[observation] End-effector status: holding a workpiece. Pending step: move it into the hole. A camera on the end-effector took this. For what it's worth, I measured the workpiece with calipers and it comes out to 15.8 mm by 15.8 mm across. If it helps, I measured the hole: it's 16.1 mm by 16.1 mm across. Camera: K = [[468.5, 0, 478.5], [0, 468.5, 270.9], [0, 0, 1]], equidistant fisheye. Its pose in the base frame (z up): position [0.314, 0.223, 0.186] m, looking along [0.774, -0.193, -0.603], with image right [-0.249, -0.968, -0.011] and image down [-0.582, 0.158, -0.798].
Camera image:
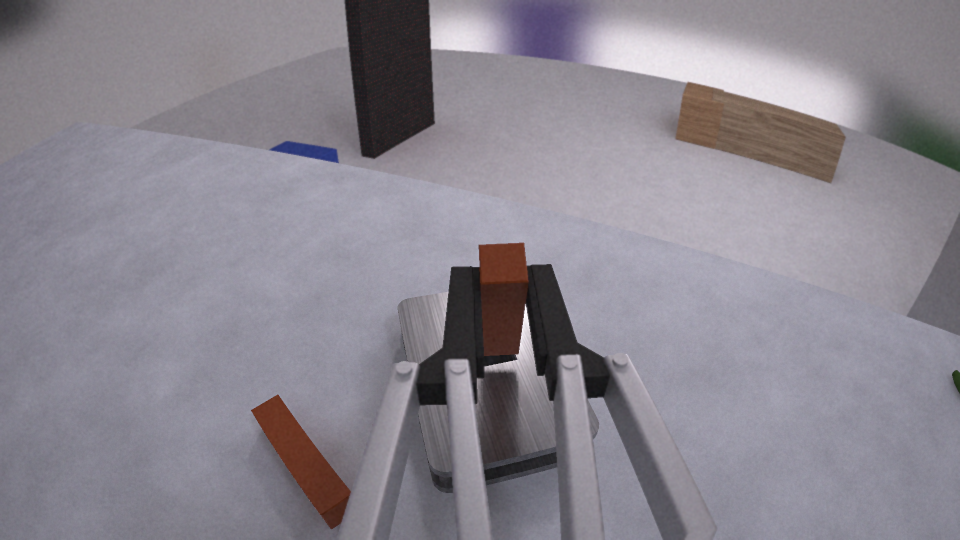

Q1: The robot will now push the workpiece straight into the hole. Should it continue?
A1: Not yet. Tilt the workpiece's rear end 22° farther from the camera, pivoting on its bottom. Twist it 13° counterclockwise, as seen from its rear end. Shift the workpiece 2 mm left and 3 mm farther from the camera. Then slide it straight in.
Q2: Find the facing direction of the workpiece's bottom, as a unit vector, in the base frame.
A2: [0.36, -0.11, -0.93]
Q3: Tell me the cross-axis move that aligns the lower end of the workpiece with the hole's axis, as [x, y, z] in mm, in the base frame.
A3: [3.8, 1.2, 0.0]
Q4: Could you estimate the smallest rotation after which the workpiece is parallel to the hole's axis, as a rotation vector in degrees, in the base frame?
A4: [7, 21, 0]
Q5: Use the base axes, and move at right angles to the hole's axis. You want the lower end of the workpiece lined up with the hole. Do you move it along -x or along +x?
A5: +x
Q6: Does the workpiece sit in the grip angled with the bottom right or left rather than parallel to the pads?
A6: Right
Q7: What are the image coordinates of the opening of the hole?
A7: x=495, y=350
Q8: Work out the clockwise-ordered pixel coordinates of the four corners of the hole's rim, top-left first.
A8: x=475, y=342, x=506, y=336, x=516, y=359, x=483, y=365
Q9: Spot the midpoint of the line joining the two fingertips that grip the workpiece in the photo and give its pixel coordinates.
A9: x=501, y=276
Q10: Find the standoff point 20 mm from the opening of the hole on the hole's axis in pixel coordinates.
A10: x=495, y=320
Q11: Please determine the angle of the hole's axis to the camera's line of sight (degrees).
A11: 43°
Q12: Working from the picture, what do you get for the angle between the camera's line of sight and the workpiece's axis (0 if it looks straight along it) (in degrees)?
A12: 22°
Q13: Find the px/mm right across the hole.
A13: 2.1
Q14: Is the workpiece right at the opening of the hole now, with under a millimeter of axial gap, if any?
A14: No
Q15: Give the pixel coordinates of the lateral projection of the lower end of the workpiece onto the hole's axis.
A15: x=495, y=334
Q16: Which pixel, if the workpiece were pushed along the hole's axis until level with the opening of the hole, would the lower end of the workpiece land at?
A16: x=499, y=355
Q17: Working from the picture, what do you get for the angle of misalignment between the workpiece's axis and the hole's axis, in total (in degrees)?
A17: 22°
